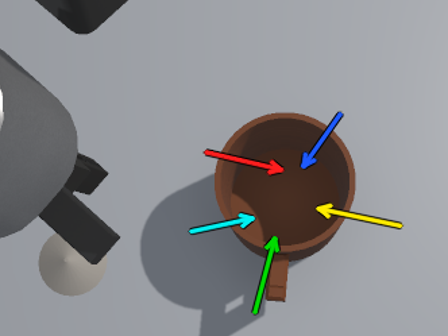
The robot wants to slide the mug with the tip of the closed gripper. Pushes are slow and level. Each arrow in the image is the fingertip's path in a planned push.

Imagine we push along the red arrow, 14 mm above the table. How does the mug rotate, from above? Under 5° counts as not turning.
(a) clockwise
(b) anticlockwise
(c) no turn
a
